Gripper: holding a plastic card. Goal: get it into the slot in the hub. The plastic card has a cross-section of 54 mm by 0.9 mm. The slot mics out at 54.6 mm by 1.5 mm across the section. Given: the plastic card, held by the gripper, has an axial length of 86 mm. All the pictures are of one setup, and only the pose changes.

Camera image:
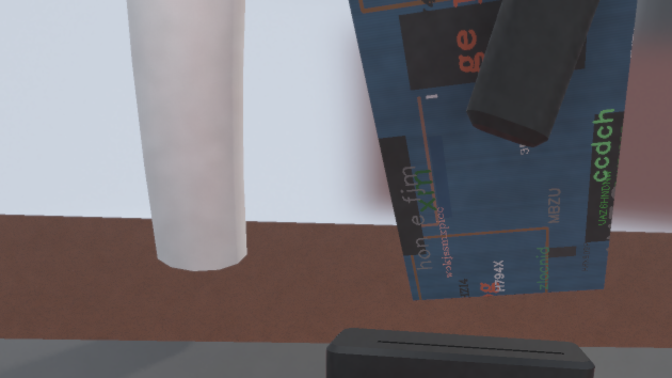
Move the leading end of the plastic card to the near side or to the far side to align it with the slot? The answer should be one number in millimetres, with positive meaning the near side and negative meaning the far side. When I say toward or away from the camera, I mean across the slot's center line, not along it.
1.4

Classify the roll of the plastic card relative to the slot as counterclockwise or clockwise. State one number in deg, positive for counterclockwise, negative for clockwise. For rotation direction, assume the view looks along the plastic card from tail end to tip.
-3

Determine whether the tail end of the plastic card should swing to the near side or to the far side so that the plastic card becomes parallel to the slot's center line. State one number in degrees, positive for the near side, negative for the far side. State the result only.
-29

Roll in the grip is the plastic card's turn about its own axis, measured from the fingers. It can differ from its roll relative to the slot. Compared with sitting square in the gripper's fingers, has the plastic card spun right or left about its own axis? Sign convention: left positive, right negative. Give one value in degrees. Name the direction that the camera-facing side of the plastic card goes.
7

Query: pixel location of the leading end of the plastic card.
x=505, y=294

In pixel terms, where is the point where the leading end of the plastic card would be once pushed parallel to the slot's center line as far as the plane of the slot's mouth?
x=500, y=348

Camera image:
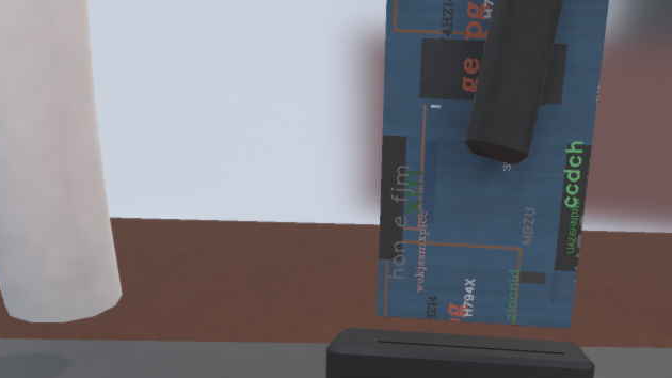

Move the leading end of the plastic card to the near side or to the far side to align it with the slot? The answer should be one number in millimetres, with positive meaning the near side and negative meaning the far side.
-4.2

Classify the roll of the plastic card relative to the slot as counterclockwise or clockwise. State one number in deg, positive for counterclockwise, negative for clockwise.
-1

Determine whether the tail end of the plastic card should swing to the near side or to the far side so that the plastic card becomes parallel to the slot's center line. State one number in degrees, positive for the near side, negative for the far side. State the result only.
0

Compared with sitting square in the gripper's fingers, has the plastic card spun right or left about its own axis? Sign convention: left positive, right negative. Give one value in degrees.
20

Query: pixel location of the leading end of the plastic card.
x=472, y=322

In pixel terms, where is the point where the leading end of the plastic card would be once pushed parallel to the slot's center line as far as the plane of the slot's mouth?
x=470, y=351

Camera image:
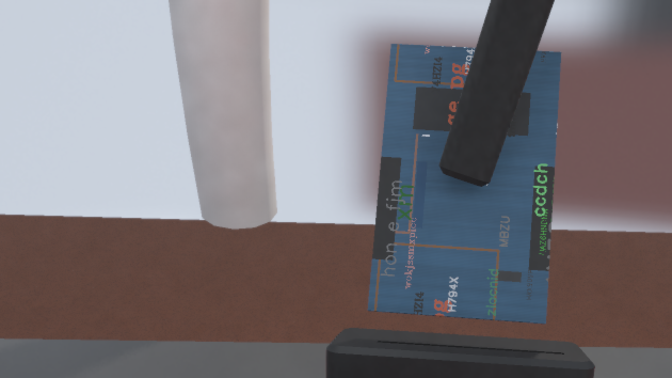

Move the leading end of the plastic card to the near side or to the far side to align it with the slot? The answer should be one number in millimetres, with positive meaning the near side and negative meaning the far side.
6.1

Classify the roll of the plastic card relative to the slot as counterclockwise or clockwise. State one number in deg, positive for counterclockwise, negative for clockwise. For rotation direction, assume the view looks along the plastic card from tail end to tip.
-1

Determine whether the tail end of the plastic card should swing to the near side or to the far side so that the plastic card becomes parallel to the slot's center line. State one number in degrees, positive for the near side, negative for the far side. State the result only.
17

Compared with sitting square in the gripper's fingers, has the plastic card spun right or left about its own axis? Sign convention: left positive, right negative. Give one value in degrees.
0

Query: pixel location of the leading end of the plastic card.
x=456, y=317

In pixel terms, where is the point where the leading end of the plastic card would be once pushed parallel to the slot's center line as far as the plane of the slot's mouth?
x=454, y=340

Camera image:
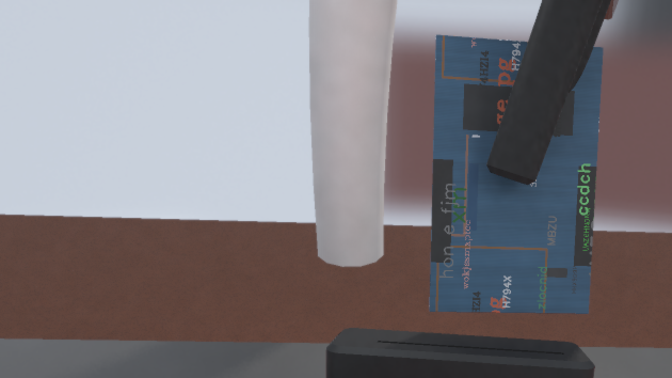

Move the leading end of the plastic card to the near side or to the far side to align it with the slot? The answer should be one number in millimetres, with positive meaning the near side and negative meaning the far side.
22.3

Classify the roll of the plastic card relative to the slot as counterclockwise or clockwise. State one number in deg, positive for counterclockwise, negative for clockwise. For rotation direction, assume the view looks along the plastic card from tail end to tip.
8

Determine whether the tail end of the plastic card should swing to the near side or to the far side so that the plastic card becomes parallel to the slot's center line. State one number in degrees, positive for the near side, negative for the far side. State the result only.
6

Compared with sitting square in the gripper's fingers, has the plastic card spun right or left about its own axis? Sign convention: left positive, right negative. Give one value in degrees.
-24

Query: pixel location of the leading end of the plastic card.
x=510, y=312

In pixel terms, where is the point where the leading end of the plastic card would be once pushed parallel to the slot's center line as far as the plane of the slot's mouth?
x=508, y=331

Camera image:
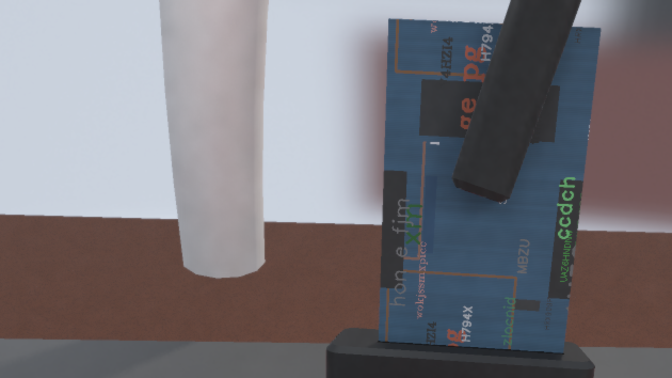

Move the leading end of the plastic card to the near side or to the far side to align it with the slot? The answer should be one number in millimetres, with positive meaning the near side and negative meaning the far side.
0.0

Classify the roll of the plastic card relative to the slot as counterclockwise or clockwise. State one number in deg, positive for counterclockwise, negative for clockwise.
0

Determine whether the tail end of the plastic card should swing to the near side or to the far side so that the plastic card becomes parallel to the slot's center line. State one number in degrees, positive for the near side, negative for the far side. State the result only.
0

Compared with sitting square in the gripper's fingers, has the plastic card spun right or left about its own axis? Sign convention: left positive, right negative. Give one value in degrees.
0

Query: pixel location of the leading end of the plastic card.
x=470, y=346

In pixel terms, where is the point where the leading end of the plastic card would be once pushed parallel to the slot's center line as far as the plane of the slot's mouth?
x=470, y=347

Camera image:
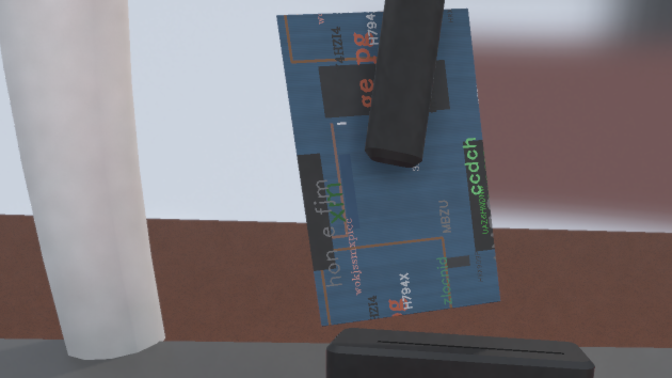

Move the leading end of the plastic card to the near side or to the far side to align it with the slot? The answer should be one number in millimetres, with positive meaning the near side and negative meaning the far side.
3.9

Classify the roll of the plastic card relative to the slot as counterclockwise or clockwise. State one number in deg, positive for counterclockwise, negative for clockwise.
13

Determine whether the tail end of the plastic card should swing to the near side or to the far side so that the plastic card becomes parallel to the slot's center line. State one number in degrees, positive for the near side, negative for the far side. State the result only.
7

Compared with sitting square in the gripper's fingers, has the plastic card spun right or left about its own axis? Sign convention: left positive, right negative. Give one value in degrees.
0

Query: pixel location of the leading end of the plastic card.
x=413, y=313

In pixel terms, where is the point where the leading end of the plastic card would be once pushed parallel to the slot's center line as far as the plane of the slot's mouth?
x=412, y=340
